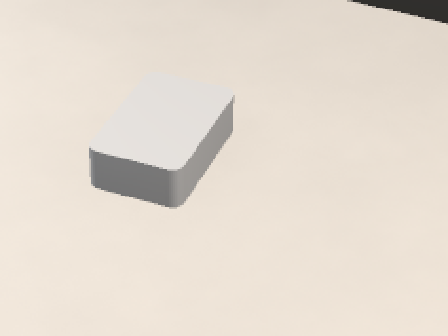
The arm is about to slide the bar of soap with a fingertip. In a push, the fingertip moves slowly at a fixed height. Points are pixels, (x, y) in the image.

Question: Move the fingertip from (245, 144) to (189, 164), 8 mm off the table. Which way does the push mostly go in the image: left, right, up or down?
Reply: left

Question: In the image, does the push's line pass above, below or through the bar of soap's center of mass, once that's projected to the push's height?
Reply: Below it

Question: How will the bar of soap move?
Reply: It slides, and turns clockwise by about 15° (seen from above).
